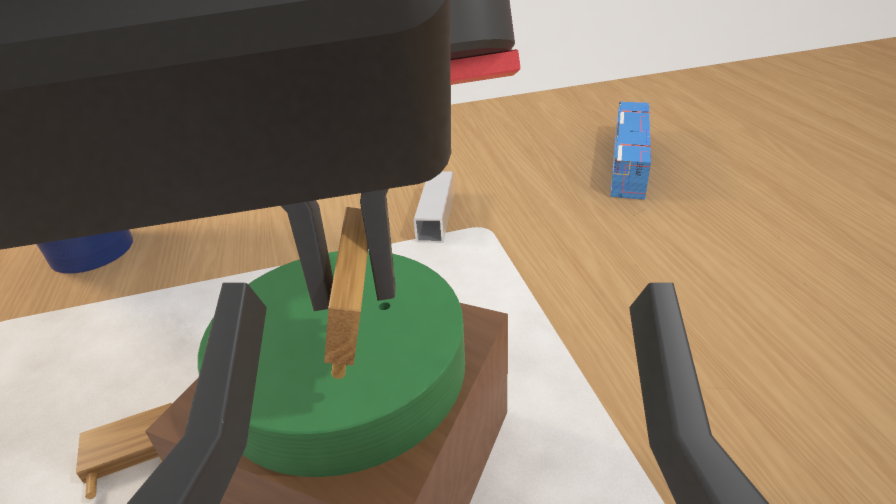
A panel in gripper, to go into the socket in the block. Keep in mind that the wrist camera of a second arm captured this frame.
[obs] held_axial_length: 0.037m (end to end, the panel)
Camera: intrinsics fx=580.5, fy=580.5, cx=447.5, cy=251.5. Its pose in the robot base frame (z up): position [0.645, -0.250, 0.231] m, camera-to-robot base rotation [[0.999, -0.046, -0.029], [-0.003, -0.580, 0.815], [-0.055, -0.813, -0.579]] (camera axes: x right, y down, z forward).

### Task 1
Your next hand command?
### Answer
Tilt the panel's back end 11 degrees to the left and 11 degrees away from the viewer, pivoting on its leading end. Twist it 24 degrees clockwise, as seen from its back end. Shift the panel 7 mm to the right and 14 mm away from the viewer. Then push it straight in.

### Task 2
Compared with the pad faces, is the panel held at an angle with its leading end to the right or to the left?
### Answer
Left

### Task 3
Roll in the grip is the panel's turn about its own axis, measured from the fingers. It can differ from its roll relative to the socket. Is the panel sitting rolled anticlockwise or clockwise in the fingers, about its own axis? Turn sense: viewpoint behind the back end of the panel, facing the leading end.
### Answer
Clockwise

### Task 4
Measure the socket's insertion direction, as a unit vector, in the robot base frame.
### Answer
[0.00, 0.00, -1.00]

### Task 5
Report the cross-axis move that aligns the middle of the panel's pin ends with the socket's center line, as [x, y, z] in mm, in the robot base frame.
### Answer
[3.1, 14.8, 0.0]

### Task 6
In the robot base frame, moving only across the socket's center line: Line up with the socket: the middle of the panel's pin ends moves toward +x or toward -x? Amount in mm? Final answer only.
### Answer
+x, 3 mm
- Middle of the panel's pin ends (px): [343, 334]
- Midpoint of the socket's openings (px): [364, 332]
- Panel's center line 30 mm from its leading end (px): [350, 270]
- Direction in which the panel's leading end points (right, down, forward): [-0.19, 0.72, 0.67]
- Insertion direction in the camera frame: [0.05, 0.81, 0.58]
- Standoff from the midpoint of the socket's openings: 14 mm
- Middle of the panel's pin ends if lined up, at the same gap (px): [358, 304]
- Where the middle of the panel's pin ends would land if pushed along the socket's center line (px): [350, 363]
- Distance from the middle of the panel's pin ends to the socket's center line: 15 mm
